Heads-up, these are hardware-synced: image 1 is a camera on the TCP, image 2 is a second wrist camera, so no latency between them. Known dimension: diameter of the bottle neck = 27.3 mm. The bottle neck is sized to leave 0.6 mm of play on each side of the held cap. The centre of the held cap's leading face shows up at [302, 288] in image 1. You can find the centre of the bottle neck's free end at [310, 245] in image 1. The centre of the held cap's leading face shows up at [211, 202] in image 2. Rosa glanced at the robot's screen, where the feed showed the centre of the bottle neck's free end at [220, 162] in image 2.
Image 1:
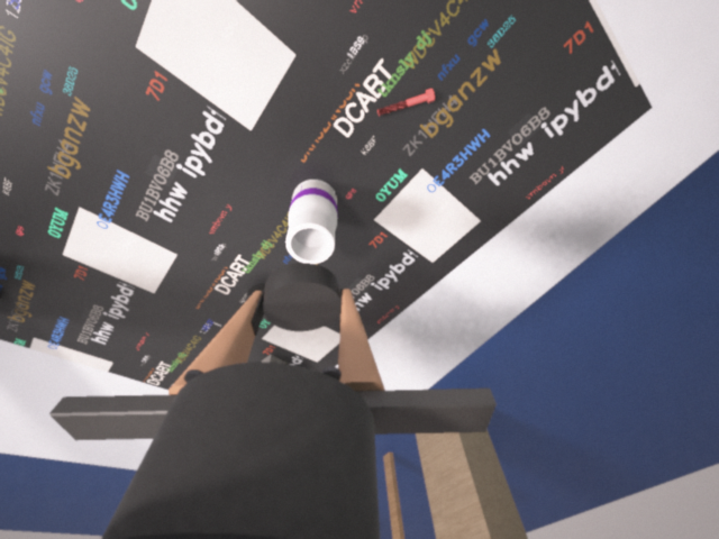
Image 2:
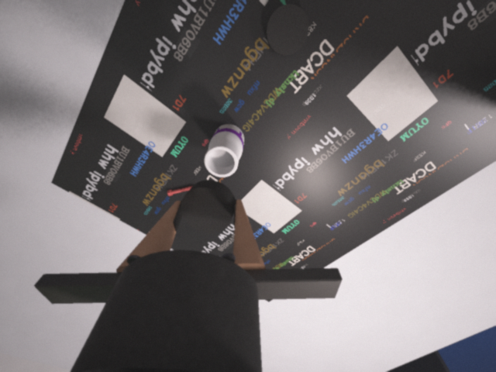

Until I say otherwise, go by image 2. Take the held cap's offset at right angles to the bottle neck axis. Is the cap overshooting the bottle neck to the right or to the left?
right

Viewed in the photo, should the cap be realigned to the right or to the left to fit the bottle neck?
Left

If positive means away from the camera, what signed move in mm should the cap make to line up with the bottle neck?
-7 mm

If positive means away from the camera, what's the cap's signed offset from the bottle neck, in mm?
+7 mm

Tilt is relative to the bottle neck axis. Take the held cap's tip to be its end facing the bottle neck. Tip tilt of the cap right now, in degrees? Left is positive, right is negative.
-7.1°

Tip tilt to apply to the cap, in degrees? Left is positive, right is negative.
+7.1°

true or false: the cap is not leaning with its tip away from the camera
false
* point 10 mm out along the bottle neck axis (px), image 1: [309, 255]
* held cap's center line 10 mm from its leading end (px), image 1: [303, 306]
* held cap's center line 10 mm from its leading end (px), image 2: [207, 210]
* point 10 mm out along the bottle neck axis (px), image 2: [219, 168]
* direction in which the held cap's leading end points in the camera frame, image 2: [0.13, -0.42, 0.90]
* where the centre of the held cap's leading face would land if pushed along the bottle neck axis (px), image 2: [221, 170]
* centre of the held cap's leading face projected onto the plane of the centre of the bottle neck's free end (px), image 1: [308, 234]
